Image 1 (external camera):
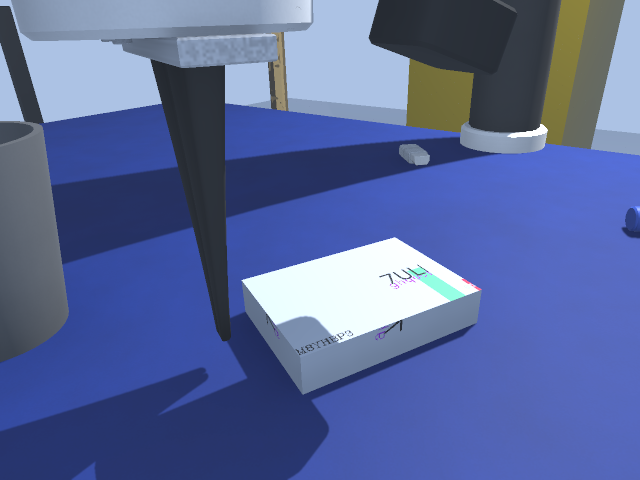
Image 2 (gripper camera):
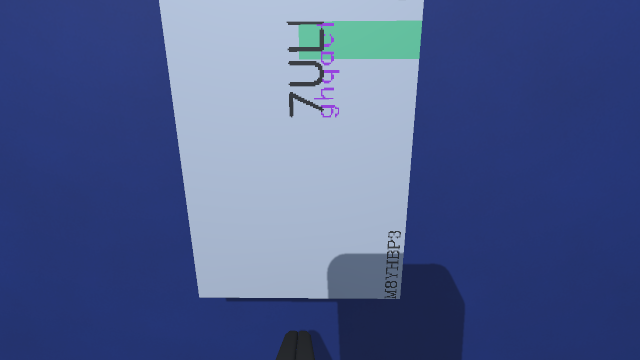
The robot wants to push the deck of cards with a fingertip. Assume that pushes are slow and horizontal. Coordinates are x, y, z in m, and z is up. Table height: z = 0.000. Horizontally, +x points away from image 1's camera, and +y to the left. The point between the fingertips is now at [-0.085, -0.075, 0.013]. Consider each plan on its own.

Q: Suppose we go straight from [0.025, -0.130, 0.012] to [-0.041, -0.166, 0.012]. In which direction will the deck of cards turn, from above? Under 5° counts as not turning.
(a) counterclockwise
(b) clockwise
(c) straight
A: b

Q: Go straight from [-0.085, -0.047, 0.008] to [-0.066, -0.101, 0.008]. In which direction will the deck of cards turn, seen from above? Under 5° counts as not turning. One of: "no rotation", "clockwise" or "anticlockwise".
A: no rotation

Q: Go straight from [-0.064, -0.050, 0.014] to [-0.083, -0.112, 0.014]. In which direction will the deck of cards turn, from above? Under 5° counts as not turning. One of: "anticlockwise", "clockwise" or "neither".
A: anticlockwise

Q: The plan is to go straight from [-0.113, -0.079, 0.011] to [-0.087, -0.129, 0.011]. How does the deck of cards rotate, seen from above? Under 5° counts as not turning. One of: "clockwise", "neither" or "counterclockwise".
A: counterclockwise

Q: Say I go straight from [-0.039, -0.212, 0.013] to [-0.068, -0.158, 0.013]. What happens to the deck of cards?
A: It slides, and turns clockwise by about 15° (seen from above).

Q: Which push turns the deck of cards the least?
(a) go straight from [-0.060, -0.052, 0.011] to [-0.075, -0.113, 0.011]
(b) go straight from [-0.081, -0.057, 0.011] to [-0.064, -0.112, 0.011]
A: (b)

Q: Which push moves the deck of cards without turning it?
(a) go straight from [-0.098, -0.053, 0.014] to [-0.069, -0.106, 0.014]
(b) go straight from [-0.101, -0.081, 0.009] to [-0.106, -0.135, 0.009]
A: (a)
